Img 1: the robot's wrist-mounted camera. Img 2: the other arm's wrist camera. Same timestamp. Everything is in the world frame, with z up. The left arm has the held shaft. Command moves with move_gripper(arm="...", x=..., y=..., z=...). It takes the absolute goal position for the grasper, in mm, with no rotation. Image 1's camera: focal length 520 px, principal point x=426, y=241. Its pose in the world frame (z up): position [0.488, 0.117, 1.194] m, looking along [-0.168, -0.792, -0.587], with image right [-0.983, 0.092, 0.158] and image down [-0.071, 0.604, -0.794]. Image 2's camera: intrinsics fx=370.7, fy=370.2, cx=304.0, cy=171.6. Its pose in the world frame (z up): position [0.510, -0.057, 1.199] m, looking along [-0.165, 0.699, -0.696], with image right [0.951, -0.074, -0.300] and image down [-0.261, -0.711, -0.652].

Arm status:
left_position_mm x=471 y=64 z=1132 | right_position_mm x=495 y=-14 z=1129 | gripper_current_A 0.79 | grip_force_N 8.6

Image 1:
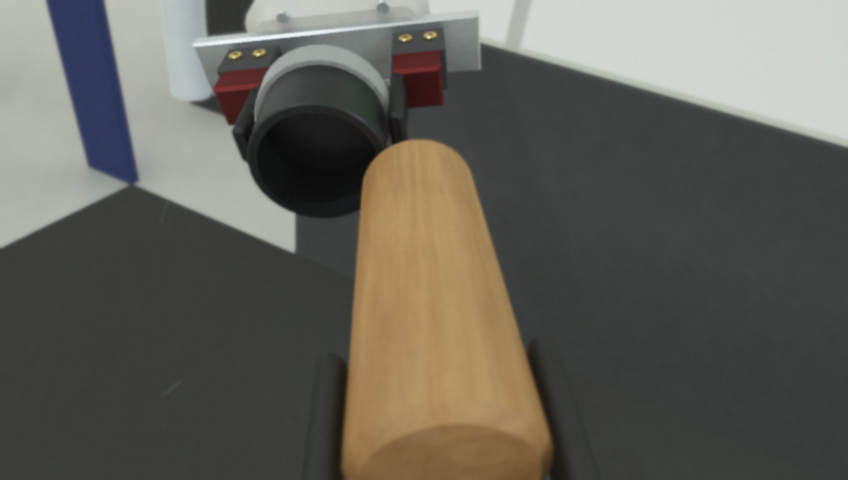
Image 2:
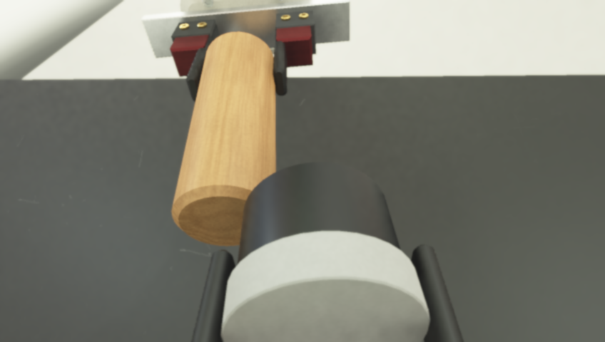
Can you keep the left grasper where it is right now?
move_gripper(arm="left", x=471, y=64, z=1132)
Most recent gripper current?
0.79 A
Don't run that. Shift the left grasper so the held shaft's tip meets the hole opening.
move_gripper(arm="left", x=496, y=58, z=1132)
